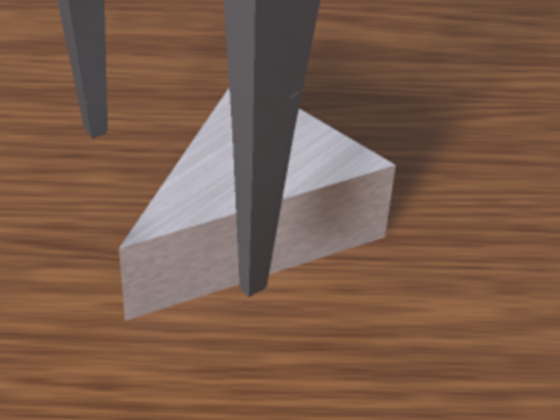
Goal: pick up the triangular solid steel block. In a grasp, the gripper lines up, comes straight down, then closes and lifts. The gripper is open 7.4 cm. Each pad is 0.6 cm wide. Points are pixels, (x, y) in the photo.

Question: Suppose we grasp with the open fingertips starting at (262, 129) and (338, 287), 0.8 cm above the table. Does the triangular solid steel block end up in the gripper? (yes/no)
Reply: no
